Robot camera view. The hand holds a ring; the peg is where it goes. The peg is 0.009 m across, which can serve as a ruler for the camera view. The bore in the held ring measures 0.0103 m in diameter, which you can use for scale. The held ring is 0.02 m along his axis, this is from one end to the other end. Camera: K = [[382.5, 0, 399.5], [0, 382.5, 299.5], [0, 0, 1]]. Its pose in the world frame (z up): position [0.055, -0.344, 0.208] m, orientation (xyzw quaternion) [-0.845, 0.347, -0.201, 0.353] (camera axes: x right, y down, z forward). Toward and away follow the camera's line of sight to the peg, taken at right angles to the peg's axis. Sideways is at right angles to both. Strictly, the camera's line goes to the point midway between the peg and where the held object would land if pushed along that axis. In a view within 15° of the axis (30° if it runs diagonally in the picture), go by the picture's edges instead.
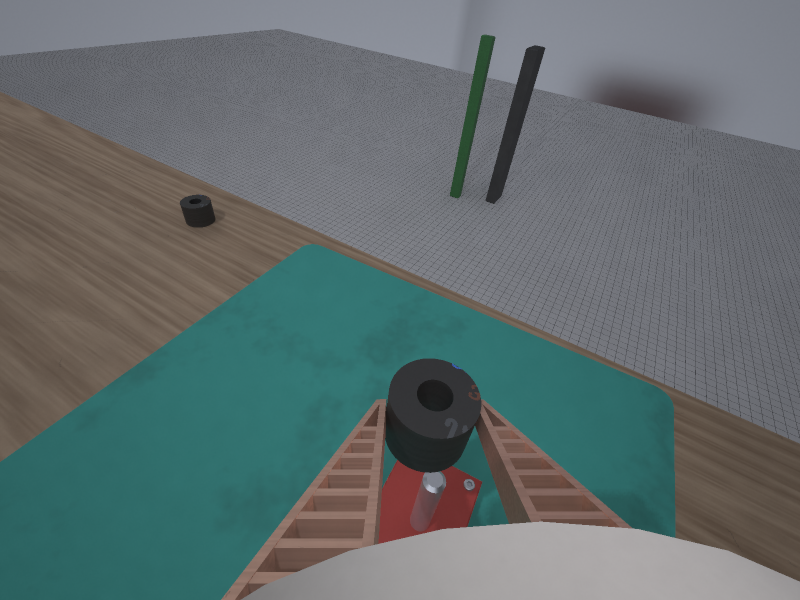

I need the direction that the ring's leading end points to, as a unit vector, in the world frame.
[0.00, 0.00, -1.00]

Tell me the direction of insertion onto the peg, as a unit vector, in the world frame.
[0.00, 0.00, -1.00]

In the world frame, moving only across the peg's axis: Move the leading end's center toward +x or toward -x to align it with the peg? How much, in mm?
+x, 5.5 mm

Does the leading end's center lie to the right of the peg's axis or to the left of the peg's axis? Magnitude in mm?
left, 8.0 mm

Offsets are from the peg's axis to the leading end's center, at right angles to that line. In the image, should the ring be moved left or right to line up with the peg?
Right

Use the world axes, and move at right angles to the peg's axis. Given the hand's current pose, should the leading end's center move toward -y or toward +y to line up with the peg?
-y

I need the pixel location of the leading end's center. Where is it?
(425, 431)

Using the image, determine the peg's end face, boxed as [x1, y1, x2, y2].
[426, 471, 443, 487]

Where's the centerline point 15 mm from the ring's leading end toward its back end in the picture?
(432, 405)

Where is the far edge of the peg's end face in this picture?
(437, 471)

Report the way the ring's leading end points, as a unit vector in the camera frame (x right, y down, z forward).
[-0.09, 0.74, 0.67]

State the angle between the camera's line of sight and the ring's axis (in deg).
30 degrees

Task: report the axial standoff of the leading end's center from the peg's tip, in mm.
33.8 mm

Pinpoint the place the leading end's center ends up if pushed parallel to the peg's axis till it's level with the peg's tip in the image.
(412, 477)

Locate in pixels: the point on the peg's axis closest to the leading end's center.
(451, 434)

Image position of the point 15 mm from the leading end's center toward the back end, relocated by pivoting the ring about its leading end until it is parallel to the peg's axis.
(432, 405)

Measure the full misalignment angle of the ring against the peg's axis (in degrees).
0 degrees
